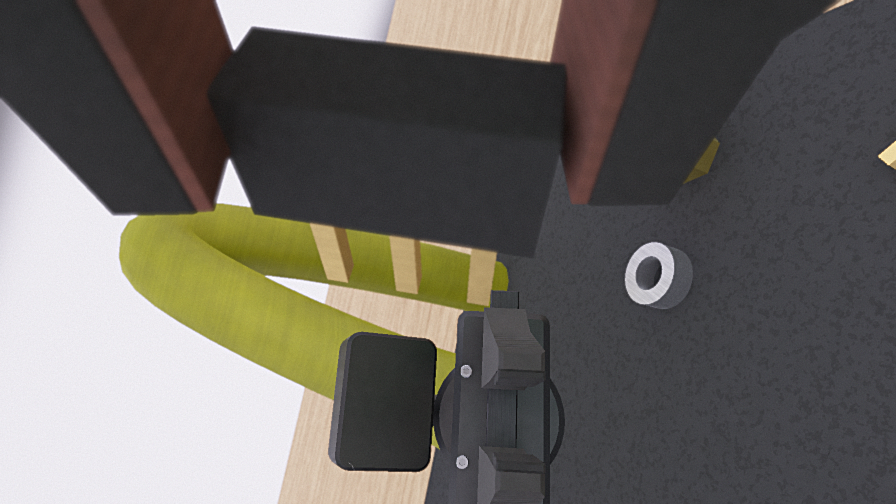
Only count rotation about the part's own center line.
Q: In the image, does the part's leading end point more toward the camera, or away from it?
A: Away
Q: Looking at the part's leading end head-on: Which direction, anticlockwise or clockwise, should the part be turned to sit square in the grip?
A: Clockwise
